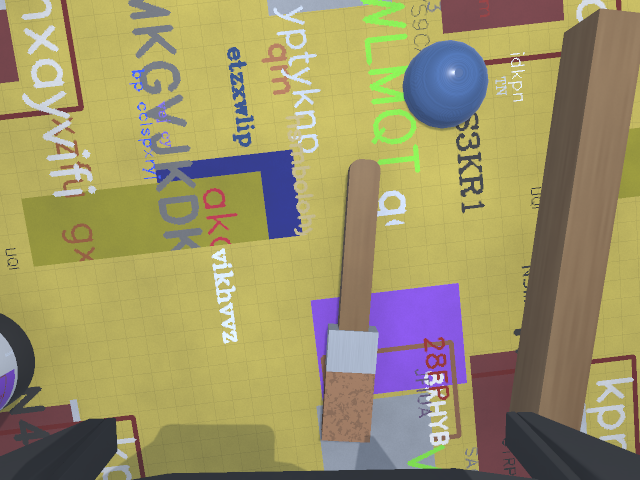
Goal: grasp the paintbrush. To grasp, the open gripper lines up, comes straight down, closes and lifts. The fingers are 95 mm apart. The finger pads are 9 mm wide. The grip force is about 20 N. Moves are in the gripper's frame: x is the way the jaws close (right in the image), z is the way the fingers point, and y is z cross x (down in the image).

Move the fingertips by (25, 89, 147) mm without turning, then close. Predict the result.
It's held firmly, and lifts cleanly.

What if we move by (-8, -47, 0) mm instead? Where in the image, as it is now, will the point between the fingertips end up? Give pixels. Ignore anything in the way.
(277, 239)

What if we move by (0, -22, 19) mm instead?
(312, 320)

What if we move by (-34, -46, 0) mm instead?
(165, 246)

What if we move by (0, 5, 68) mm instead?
(312, 348)

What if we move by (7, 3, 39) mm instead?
(331, 374)

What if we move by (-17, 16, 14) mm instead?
(254, 458)

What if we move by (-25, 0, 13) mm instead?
(224, 404)
